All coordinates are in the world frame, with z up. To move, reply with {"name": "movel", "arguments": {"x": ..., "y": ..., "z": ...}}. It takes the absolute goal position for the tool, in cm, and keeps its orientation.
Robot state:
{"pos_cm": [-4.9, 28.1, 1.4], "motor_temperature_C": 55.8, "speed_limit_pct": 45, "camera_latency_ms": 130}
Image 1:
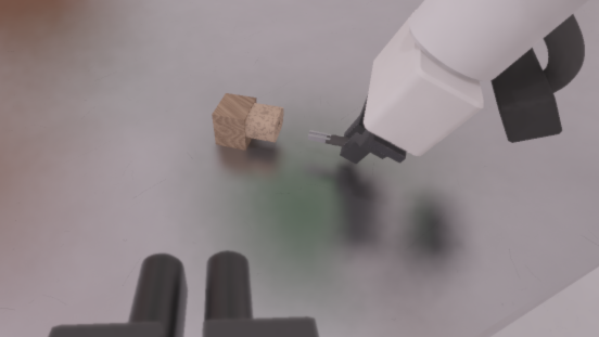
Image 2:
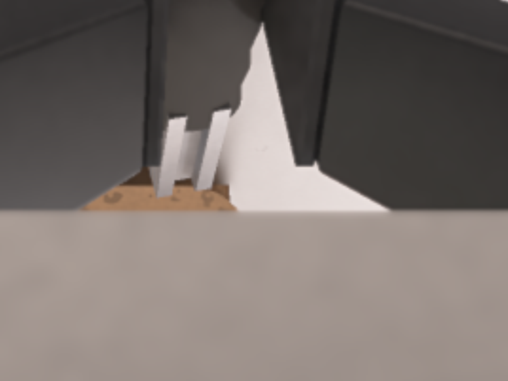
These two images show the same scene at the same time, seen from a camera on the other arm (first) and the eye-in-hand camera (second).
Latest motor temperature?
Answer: 55.8 C

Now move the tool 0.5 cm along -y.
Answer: {"name": "movel", "arguments": {"x": -4.9, "y": 27.6, "z": 1.4}}
